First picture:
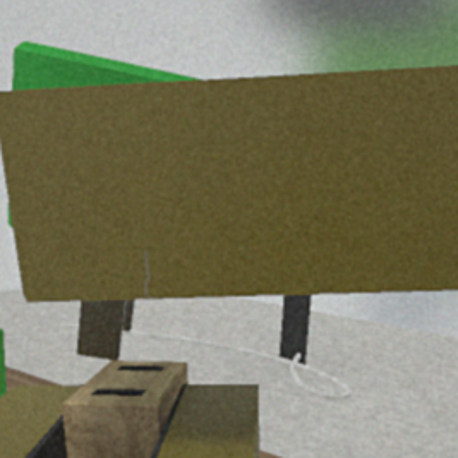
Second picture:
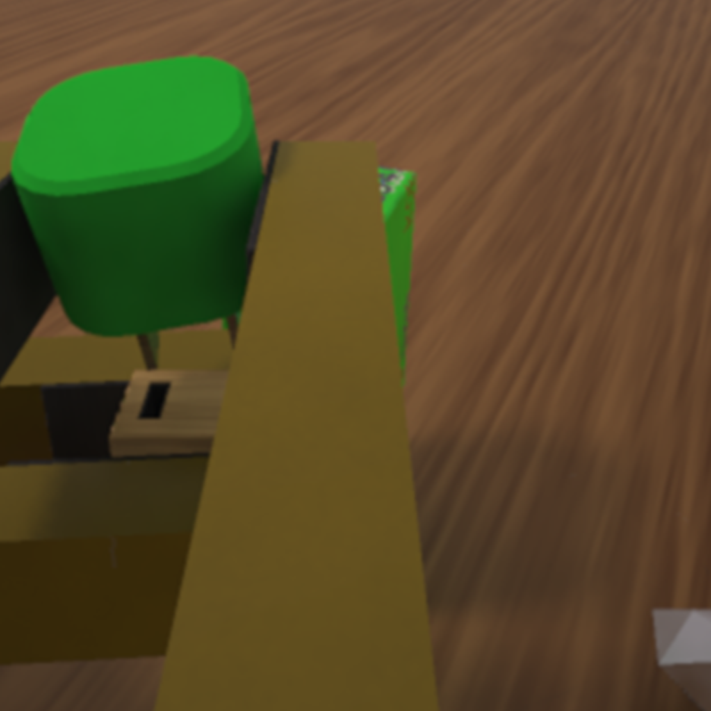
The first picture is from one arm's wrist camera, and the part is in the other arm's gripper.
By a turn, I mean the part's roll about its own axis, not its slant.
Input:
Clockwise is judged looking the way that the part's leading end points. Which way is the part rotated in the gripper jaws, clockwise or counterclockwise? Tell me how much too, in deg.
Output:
counterclockwise, 8.8 degrees

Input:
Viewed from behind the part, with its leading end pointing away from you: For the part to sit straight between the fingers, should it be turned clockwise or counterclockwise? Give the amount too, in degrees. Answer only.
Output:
clockwise, 8.8 degrees
